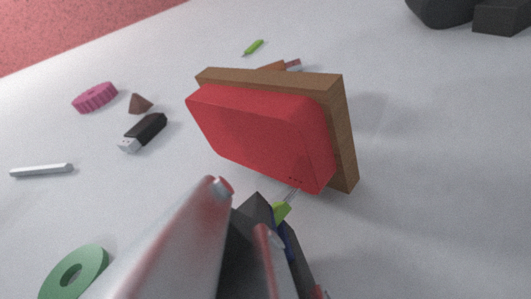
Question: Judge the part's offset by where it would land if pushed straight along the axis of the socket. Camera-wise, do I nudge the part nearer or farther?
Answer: farther
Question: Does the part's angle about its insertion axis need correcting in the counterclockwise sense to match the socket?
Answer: No.
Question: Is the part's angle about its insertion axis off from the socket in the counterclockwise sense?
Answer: Yes.
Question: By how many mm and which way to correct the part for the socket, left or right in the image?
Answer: 2.4 mm left
